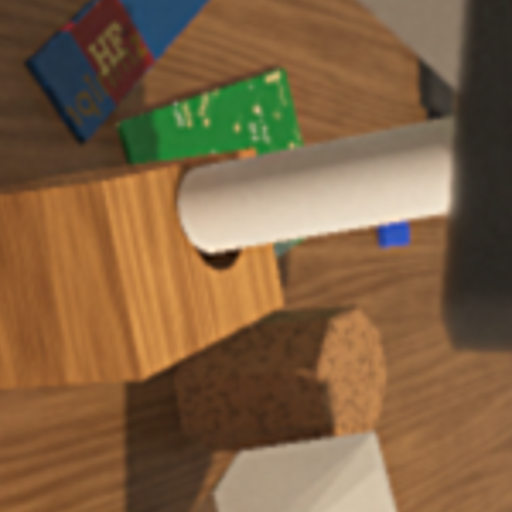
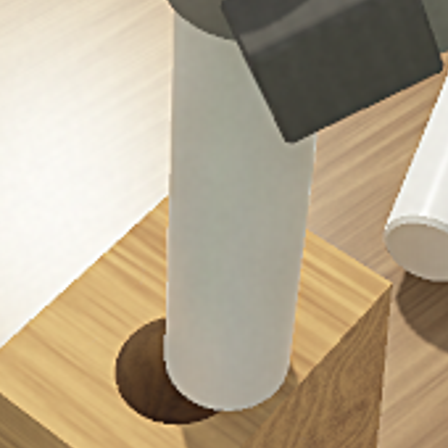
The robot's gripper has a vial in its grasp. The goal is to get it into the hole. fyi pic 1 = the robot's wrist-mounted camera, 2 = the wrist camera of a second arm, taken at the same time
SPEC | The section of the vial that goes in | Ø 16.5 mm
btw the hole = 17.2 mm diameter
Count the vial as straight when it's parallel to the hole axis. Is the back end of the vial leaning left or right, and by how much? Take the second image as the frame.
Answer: Right, 3.1°

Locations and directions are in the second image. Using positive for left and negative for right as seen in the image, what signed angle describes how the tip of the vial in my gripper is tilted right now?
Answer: 3.1°
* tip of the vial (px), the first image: [203, 210]
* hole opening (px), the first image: [218, 227]
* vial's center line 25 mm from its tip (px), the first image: [315, 189]
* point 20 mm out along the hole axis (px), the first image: [308, 217]
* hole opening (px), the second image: [179, 368]
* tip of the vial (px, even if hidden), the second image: [227, 360]
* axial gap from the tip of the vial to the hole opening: 0.6 mm
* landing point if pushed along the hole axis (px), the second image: [227, 362]
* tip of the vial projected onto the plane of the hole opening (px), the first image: [200, 210]
